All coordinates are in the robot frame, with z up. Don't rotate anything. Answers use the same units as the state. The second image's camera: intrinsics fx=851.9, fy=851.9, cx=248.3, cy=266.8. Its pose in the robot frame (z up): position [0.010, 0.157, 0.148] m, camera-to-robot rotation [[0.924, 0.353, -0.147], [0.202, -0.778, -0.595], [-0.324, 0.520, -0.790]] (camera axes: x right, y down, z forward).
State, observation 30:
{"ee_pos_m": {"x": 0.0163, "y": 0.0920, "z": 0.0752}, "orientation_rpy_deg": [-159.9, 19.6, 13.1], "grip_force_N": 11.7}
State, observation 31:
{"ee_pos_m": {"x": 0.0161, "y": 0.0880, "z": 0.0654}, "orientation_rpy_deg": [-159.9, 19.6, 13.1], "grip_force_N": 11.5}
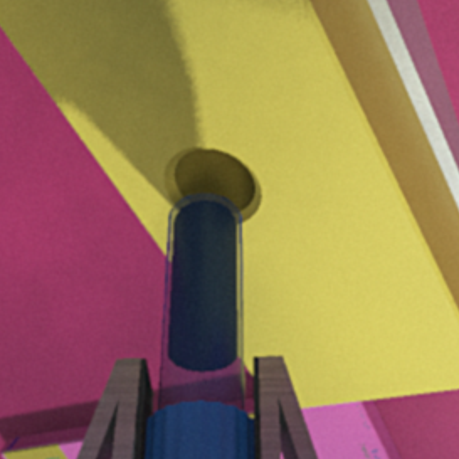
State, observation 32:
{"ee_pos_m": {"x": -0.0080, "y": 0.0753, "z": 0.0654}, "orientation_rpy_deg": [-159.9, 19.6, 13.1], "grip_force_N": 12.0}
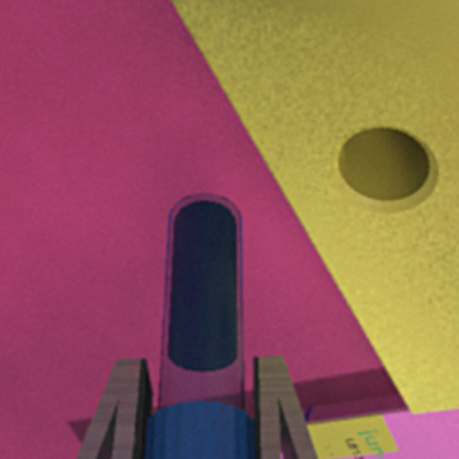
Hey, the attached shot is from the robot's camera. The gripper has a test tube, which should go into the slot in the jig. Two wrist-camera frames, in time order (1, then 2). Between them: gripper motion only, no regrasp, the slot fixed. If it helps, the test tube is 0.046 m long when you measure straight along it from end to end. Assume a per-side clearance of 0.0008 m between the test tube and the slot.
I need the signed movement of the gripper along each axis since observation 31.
{"x": -0.0241, "y": -0.0127, "z": 0.0000}
